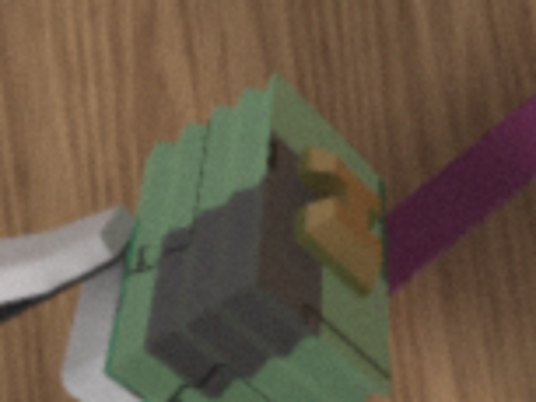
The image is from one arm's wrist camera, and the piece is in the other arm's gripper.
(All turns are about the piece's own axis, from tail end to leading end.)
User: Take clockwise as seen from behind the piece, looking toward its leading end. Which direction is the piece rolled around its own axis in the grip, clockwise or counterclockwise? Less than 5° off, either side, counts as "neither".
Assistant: Clockwise
